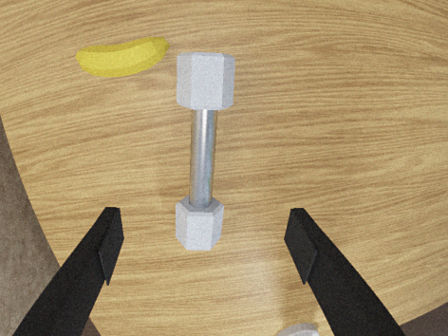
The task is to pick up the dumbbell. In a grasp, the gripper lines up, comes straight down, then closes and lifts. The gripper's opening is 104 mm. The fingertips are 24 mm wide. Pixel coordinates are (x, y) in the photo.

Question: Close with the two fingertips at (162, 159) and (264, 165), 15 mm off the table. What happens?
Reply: It's held firmly, and lifts cleanly.
